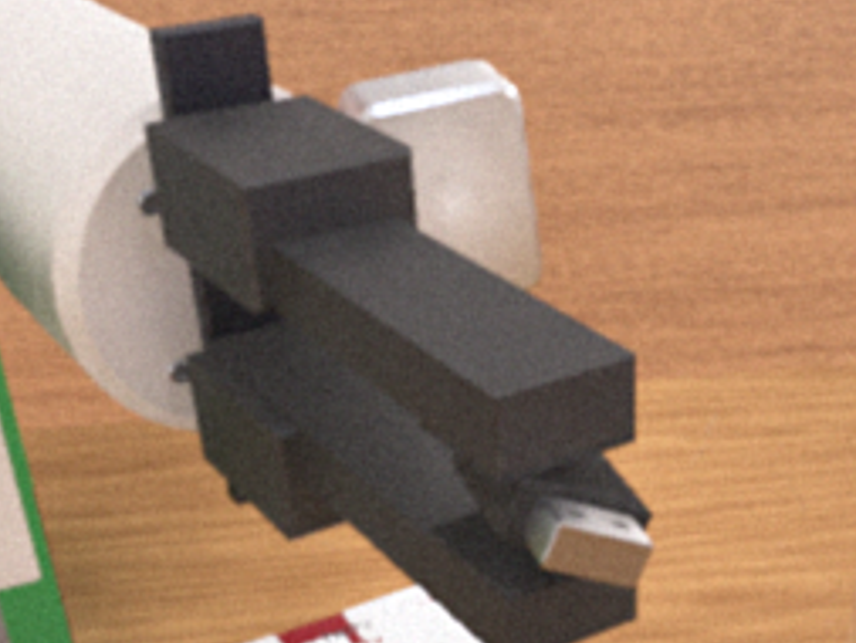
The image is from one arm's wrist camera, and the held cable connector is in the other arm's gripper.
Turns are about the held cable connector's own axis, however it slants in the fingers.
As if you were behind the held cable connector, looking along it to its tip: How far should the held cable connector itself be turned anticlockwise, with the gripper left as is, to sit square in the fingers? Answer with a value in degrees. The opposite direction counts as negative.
-26

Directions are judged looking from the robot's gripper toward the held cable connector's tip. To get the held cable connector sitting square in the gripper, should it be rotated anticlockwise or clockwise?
Clockwise

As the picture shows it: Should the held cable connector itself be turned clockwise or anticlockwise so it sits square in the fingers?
Anticlockwise

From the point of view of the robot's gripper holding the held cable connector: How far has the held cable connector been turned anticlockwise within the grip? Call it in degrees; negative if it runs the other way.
26
